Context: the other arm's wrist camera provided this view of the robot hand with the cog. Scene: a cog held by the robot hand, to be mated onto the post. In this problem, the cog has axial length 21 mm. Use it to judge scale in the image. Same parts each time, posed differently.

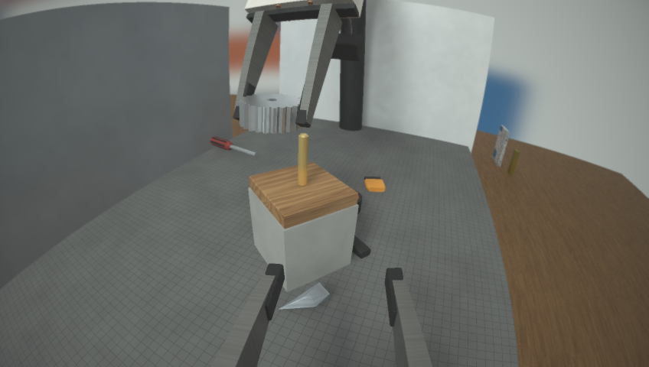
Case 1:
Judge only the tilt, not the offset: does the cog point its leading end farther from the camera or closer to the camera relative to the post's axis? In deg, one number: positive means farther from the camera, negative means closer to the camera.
1.8
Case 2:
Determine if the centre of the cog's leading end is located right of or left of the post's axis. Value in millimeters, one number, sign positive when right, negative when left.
-27.0
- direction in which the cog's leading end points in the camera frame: [-0.10, 0.86, 0.49]

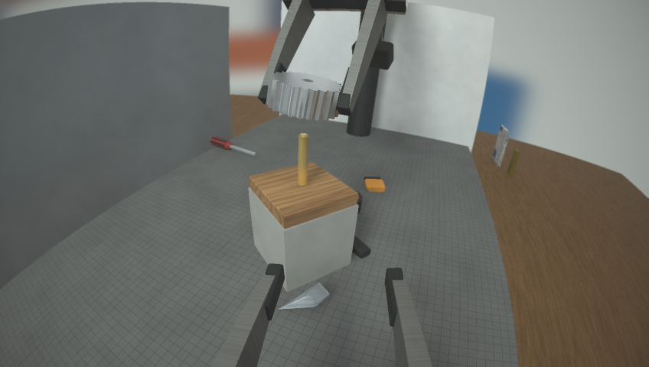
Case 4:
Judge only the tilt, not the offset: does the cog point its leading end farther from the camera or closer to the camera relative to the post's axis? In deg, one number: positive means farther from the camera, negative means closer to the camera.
5.0
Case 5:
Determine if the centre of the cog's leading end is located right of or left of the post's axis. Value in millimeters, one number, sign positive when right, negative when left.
-1.1
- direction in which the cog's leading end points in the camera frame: [-0.20, 0.82, 0.53]

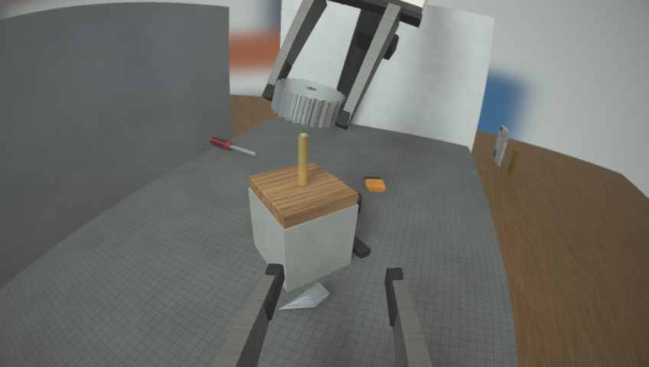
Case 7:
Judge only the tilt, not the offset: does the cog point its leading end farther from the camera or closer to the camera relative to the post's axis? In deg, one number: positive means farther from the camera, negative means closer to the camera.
5.9
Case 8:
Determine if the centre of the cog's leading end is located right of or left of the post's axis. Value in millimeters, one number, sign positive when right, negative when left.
0.9
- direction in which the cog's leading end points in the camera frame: [-0.26, 0.80, 0.53]

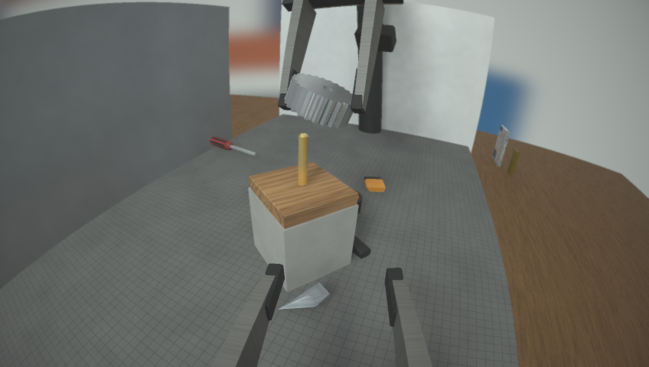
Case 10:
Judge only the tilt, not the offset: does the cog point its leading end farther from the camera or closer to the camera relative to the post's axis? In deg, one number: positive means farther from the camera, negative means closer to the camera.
8.6
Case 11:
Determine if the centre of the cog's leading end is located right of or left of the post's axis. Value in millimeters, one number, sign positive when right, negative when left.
10.0
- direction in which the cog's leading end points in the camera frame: [-0.37, 0.75, 0.55]

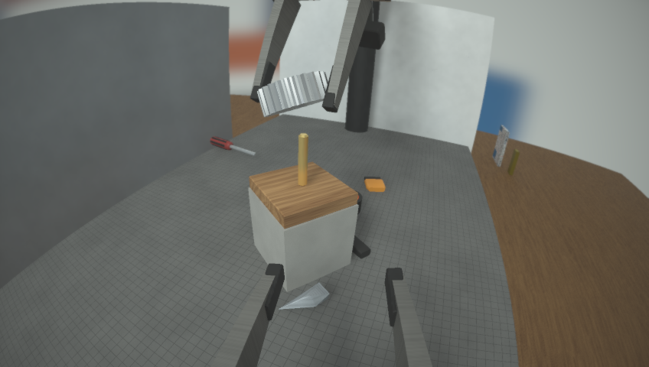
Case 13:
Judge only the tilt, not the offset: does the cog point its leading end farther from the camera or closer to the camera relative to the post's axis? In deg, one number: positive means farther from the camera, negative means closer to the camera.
-15.6
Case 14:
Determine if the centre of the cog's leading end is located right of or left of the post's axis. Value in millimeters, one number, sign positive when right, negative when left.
-4.8
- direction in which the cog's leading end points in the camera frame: [0.27, 0.93, 0.24]

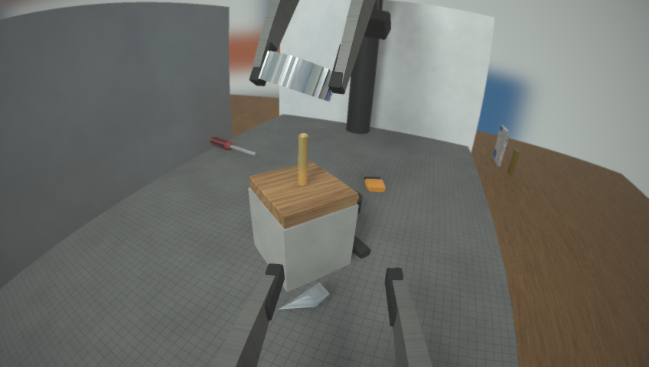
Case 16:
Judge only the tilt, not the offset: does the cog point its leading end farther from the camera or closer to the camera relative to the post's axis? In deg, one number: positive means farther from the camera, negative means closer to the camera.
-8.5
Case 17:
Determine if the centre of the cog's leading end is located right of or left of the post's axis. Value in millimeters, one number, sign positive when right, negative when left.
-8.0
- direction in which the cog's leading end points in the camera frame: [-0.34, 0.89, 0.29]

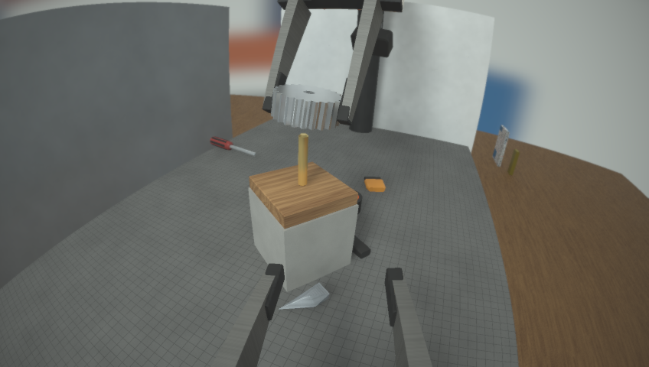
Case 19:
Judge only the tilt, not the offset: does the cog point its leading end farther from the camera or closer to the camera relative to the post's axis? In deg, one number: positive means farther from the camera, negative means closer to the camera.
3.4
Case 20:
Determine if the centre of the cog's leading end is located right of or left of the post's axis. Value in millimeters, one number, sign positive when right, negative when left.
1.3
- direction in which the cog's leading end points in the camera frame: [-0.16, 0.84, 0.51]

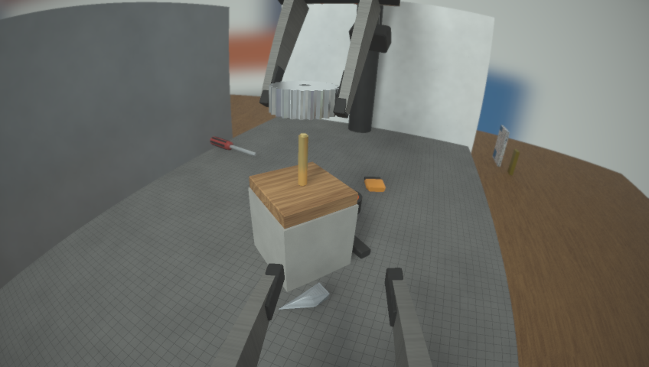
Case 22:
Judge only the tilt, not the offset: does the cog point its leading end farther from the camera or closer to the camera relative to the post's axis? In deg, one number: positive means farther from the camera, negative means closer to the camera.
0.0
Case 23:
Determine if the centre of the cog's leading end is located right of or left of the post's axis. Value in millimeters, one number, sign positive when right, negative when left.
0.0
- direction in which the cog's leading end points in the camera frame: [-0.05, 0.88, 0.47]
